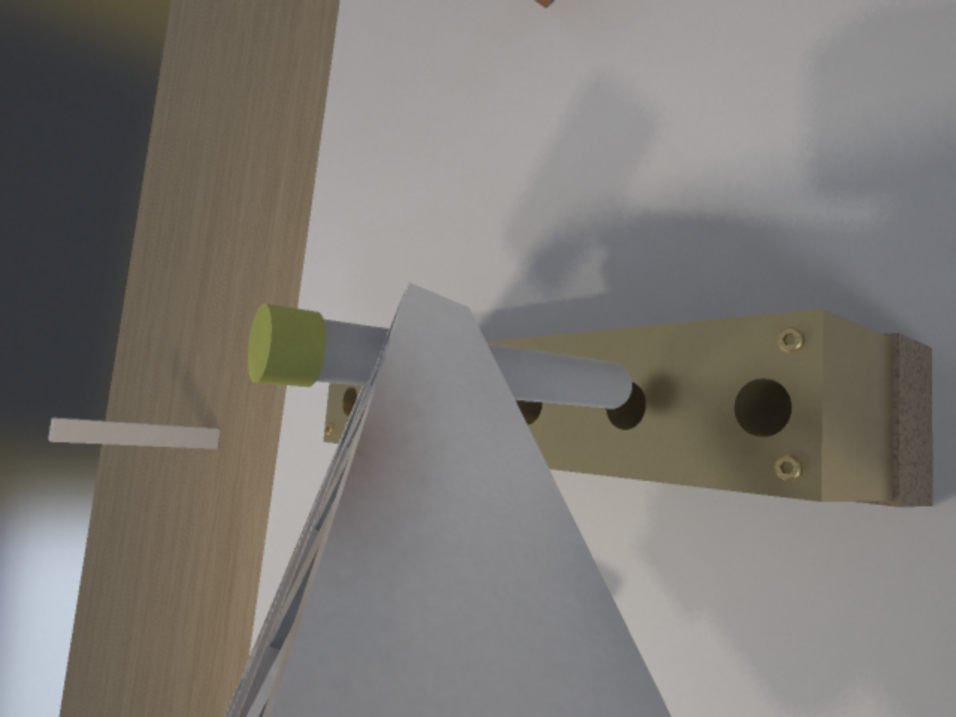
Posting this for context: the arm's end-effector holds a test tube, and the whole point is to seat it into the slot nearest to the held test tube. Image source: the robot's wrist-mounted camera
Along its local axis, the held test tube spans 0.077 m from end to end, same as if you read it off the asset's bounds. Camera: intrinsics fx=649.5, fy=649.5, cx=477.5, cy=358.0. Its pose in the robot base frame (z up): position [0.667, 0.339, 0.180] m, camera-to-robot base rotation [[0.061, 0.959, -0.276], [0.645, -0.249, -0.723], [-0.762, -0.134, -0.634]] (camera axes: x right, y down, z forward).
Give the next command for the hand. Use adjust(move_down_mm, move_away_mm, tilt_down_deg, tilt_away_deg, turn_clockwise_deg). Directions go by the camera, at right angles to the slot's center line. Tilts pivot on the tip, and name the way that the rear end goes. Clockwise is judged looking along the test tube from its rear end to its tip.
adjust(4.1, 2.9, -2, -6, 0)

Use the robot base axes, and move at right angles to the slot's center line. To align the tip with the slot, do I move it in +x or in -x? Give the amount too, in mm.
3 mm +x

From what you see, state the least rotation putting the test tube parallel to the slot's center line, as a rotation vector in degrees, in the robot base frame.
[-6, 0, 0]

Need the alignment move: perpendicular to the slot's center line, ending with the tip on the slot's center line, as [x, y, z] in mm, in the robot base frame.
[2.9, -4.0, 0.0]

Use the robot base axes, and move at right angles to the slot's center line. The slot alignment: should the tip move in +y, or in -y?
-y

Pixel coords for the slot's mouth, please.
(625, 405)

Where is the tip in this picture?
(616, 385)

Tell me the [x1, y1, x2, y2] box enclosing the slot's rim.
[605, 381, 646, 430]

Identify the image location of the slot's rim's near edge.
(645, 408)

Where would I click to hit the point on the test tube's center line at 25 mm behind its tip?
(526, 375)

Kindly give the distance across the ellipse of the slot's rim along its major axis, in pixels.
49

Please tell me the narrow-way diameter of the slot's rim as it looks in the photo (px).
40

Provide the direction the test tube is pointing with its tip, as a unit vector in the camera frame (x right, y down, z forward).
[0.83, 0.11, 0.55]

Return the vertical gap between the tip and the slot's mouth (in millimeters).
8

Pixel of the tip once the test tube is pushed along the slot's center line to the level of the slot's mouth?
(638, 389)
